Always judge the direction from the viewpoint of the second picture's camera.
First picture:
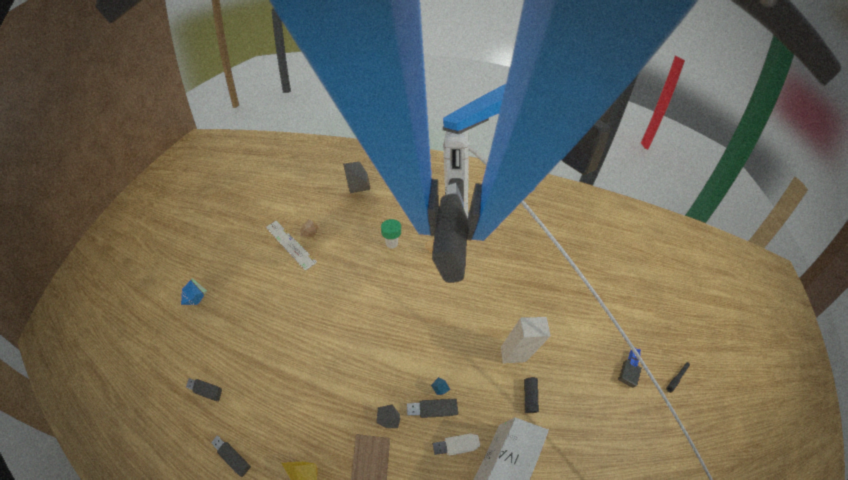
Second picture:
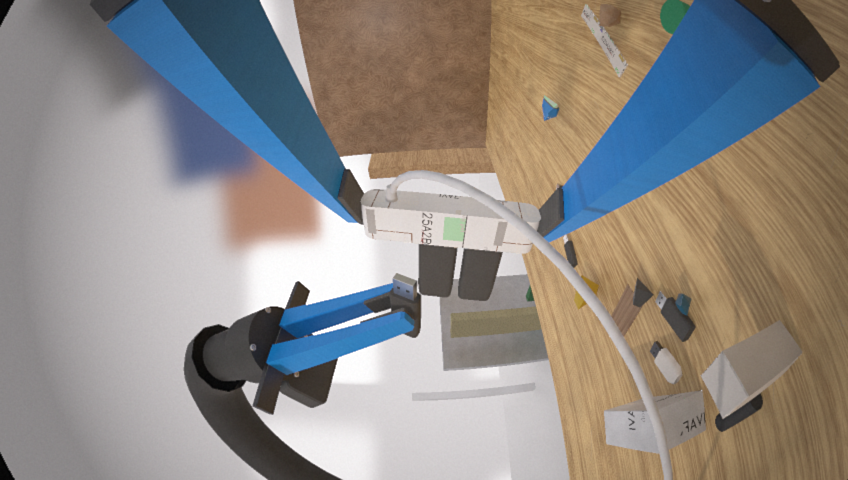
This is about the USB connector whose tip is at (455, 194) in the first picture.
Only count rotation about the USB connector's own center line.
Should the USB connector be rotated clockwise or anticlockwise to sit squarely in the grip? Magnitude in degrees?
anticlockwise, 24°
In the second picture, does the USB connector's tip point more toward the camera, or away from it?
toward
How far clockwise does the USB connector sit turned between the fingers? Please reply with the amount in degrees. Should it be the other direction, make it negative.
24
